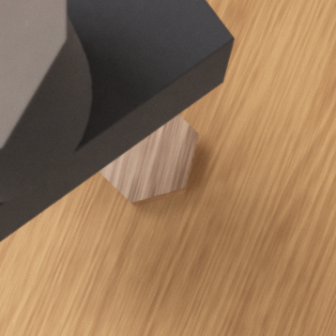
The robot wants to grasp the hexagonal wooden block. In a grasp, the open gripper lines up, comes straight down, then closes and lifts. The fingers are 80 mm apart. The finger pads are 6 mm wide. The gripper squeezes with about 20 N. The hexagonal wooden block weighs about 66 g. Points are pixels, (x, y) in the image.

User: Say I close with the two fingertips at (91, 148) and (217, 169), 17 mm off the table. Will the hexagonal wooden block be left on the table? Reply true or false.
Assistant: false
